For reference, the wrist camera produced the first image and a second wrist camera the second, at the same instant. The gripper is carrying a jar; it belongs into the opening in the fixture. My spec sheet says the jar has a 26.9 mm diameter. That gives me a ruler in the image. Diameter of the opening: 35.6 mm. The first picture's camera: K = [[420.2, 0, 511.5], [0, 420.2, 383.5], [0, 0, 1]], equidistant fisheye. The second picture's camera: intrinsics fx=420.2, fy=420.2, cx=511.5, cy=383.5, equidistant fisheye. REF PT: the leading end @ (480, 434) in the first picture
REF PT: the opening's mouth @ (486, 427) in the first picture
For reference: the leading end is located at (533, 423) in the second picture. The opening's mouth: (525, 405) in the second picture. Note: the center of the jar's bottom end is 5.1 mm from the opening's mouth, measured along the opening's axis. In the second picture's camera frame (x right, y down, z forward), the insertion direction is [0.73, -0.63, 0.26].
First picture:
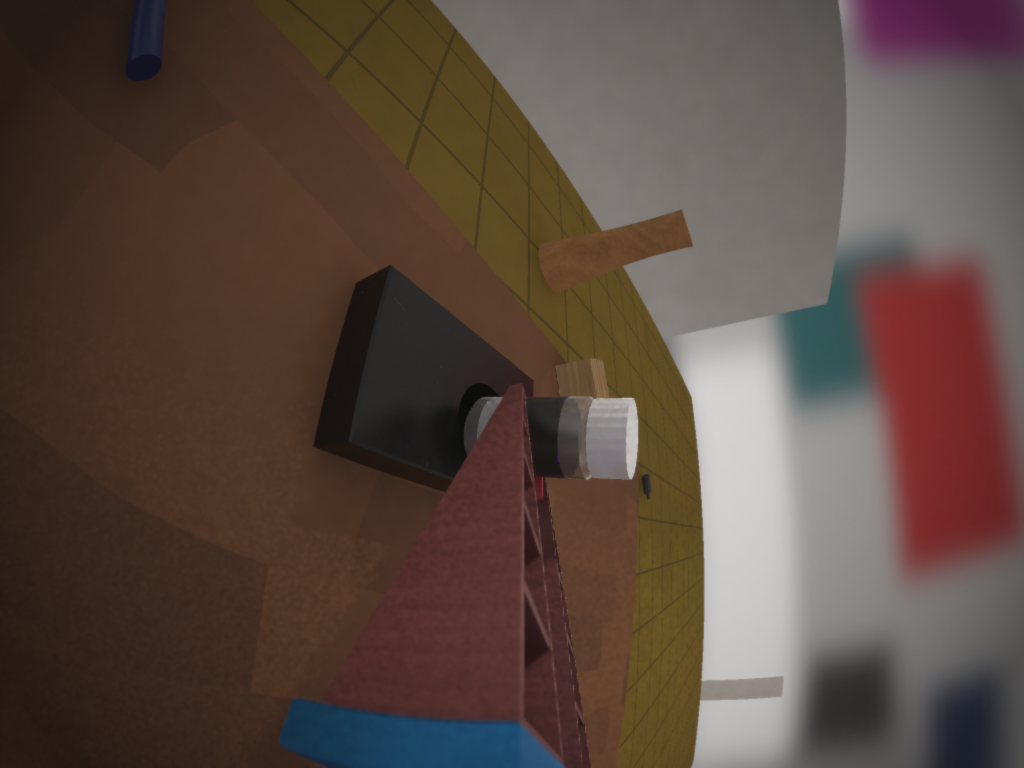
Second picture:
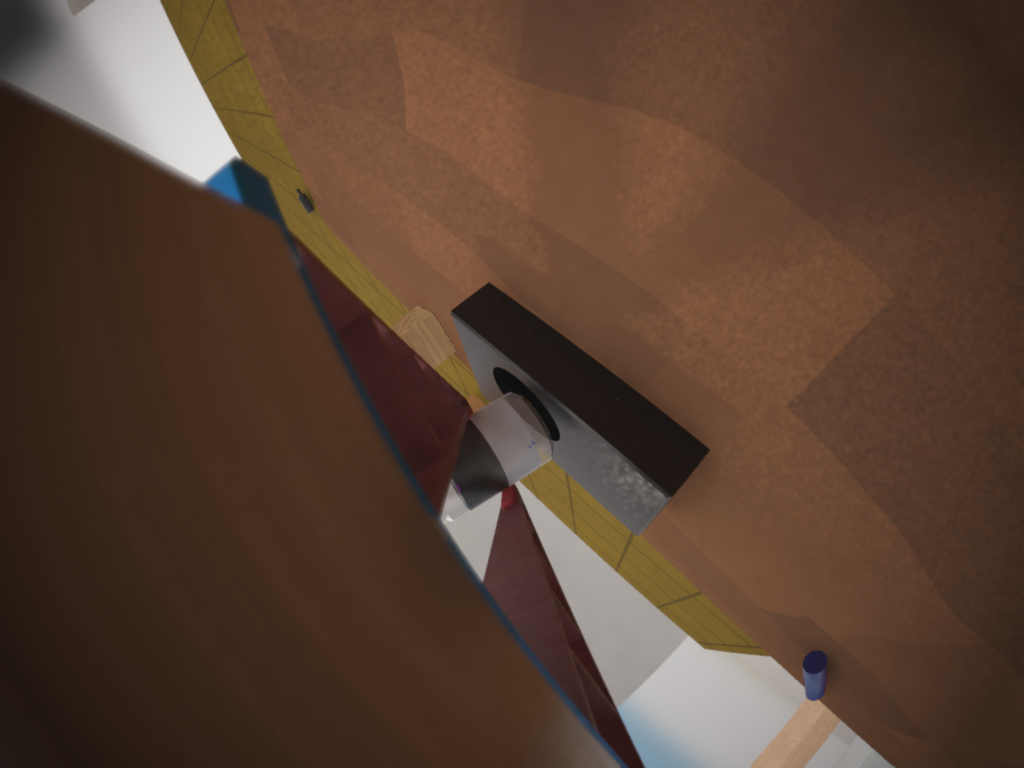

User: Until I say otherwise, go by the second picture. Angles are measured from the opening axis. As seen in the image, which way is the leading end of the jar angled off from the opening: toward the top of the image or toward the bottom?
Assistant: bottom
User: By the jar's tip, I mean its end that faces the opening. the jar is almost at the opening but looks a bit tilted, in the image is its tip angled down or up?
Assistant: its tip is angled down.
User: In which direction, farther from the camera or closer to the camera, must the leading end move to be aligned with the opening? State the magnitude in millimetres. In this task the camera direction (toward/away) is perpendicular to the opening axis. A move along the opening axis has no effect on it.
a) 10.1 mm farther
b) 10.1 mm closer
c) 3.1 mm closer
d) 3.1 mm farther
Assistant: a
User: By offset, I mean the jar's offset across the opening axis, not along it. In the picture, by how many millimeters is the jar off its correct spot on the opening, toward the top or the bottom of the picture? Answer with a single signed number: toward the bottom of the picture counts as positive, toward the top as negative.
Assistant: +6.8 mm
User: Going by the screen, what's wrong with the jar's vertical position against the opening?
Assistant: It's low
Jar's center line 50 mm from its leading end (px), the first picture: (619, 438)
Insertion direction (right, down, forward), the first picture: [-0.85, 0.18, 0.49]
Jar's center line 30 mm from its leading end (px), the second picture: (457, 470)
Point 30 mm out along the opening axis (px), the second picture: (464, 459)
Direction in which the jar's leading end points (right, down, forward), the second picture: [0.83, -0.48, 0.29]
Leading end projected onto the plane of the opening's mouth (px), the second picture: (543, 414)
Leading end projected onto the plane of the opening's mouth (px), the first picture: (469, 436)
